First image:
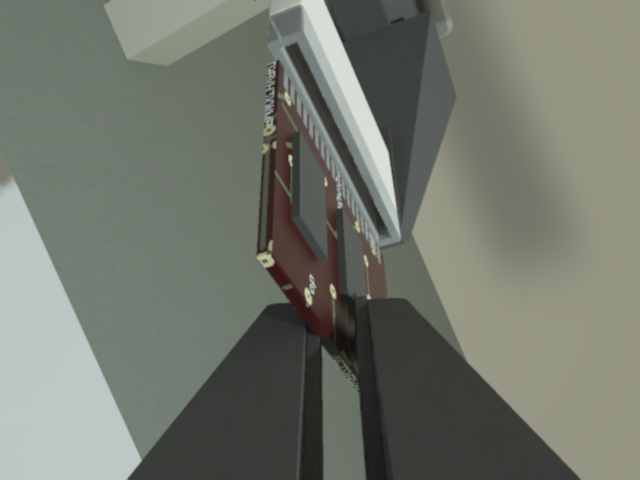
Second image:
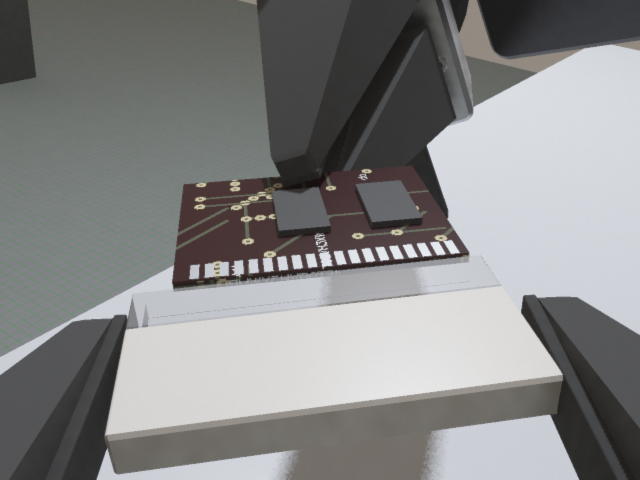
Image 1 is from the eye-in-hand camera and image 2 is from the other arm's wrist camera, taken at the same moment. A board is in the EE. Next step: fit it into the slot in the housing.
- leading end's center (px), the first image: [333, 172]
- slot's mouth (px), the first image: [343, 156]
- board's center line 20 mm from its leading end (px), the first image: [339, 279]
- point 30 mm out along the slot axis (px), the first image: [356, 315]
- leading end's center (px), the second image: [324, 272]
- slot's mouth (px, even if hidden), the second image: [312, 290]
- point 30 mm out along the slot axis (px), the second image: [290, 192]
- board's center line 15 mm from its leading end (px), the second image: [311, 222]
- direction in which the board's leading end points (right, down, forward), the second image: [0.14, 0.48, -0.87]
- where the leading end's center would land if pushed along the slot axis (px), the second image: [331, 295]
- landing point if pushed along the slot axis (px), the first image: [332, 147]

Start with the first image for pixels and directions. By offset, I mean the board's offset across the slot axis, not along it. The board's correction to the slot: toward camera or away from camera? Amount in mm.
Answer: Away from camera, 1.9 mm.

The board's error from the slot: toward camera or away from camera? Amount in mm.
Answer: Toward camera, 1.9 mm.

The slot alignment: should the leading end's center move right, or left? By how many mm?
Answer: 1.7 mm right

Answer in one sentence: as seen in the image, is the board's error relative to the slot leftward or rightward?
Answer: Its error is leftward.

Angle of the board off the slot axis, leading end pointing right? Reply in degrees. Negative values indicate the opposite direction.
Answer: 0

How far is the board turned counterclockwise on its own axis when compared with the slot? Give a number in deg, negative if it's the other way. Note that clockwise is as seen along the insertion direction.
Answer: 1

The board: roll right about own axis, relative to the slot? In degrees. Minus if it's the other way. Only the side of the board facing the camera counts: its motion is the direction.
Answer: -1

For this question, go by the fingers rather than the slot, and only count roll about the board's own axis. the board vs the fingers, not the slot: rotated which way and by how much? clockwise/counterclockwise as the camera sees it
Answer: counterclockwise, 20°

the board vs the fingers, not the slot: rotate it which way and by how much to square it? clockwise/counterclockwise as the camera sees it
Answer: clockwise, 20°
